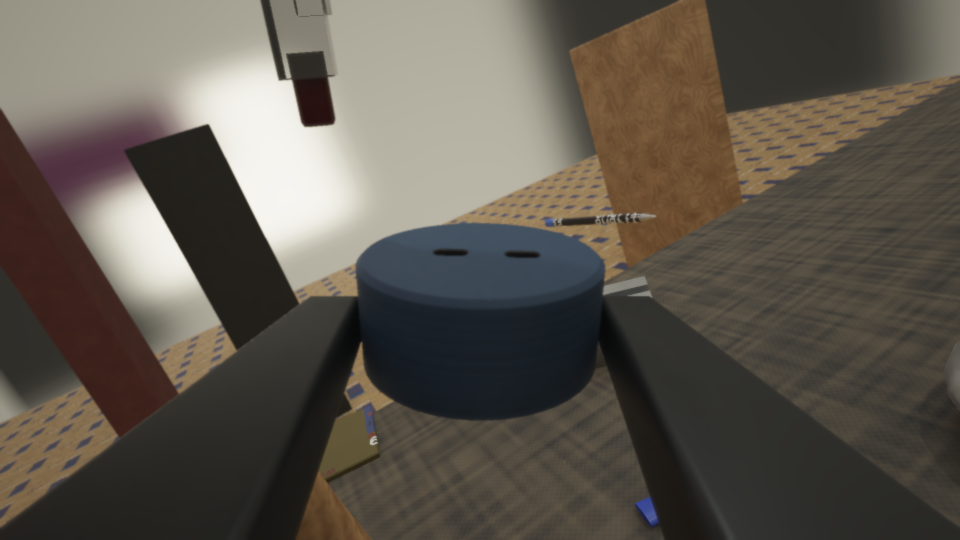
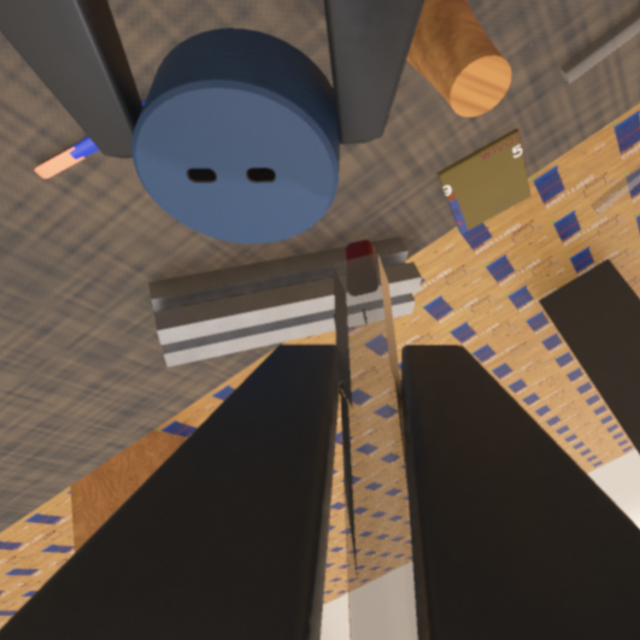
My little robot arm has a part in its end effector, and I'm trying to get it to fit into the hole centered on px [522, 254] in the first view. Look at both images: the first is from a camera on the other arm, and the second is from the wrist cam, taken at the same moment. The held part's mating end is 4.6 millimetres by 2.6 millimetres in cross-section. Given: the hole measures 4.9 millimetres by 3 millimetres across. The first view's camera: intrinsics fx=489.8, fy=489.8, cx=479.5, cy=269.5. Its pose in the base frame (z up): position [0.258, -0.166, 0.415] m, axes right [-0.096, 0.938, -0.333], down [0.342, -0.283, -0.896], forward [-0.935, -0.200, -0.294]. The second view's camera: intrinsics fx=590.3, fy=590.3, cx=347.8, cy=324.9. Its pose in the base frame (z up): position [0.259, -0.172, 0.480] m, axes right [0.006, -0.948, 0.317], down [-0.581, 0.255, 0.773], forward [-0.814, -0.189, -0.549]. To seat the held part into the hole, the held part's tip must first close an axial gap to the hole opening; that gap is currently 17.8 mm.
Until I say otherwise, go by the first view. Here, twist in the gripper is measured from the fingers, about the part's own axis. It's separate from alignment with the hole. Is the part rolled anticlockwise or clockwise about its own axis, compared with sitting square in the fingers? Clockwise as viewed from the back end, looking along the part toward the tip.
anticlockwise
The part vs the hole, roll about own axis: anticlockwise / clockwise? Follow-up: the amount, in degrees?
anticlockwise, 15 degrees
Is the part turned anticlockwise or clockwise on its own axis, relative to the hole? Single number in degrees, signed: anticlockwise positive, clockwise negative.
15
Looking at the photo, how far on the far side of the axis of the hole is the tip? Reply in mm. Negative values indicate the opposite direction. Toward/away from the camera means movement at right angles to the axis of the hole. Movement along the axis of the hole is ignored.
4.0
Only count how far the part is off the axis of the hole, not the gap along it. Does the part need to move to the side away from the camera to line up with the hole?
No
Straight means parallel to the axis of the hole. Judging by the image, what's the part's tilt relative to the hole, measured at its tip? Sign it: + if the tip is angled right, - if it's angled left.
5°
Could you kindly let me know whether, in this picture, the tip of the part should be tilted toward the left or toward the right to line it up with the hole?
The tip should be tilted toward the left.
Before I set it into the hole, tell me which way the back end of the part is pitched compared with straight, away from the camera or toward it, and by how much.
Toward the camera by 4°
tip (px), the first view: [319, 125]
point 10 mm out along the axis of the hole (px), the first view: [525, 185]
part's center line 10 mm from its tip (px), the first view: [303, 44]
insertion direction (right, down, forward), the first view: [-0.01, 0.94, 0.34]
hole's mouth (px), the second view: [201, 175]
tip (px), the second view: [359, 246]
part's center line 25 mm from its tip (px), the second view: [369, 377]
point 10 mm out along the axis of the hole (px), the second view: [191, 215]
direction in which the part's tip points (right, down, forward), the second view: [-0.04, -0.76, 0.65]
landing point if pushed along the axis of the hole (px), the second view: [360, 171]
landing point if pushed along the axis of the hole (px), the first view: [331, 250]
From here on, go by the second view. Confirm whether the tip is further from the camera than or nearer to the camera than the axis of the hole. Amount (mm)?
nearer, 7.2 mm
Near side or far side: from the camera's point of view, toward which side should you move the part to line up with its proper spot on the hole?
Far side
